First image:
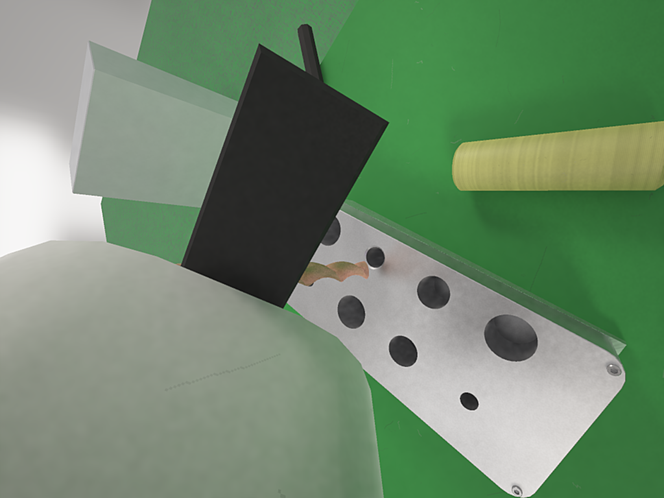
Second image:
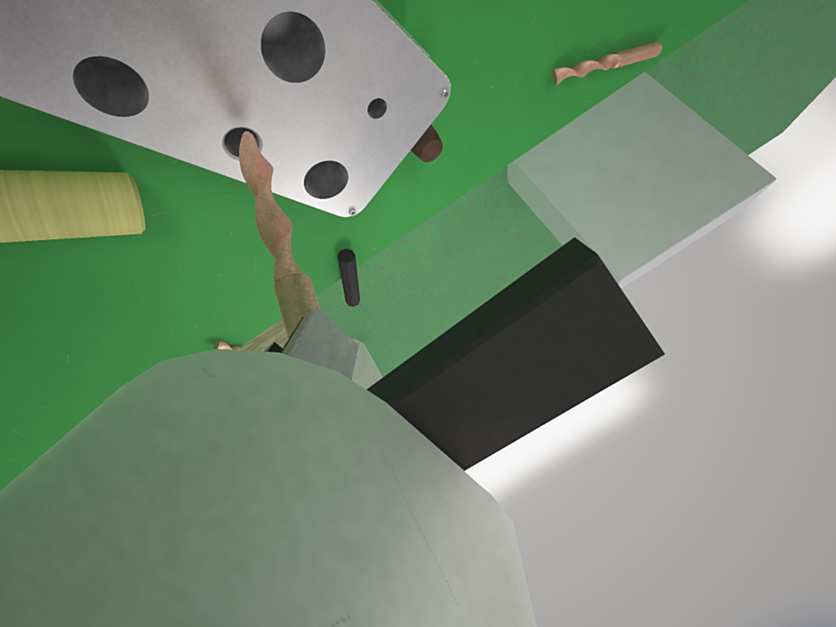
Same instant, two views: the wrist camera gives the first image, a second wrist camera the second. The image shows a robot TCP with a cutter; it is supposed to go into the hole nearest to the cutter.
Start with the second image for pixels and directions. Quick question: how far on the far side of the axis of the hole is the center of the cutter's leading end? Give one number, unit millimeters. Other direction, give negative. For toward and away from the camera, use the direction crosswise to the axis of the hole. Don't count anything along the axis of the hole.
-6.5
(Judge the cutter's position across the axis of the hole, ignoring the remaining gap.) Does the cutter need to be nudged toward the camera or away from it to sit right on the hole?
Away from it
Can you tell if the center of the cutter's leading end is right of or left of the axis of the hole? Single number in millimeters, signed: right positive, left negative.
2.4
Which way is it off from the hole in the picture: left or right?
Right
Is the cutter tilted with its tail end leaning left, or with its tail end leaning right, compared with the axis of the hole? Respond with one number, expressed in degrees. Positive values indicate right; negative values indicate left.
-4
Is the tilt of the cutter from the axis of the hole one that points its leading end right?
Yes
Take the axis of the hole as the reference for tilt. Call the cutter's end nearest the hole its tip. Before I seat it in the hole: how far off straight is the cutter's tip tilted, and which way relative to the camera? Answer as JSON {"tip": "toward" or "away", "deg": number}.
{"tip": "toward", "deg": 3}
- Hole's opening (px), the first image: (374, 257)
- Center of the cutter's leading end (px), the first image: (365, 270)
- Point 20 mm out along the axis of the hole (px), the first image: (356, 259)
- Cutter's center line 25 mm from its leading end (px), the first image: (342, 271)
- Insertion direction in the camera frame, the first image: [0.60, -0.03, 0.80]
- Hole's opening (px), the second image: (242, 144)
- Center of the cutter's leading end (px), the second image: (249, 144)
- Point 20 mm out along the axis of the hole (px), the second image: (255, 176)
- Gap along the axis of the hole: 10.3 mm
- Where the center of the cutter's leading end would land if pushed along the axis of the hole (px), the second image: (243, 128)
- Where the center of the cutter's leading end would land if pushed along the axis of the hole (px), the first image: (373, 268)
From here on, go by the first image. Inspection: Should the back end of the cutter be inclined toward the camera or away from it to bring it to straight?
The back end should be inclined 3° away from the camera.
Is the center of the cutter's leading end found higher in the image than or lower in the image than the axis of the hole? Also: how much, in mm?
6.7 mm lower
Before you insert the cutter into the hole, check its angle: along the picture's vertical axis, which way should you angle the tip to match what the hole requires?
Up
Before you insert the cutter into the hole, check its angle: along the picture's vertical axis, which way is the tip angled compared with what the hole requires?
Down
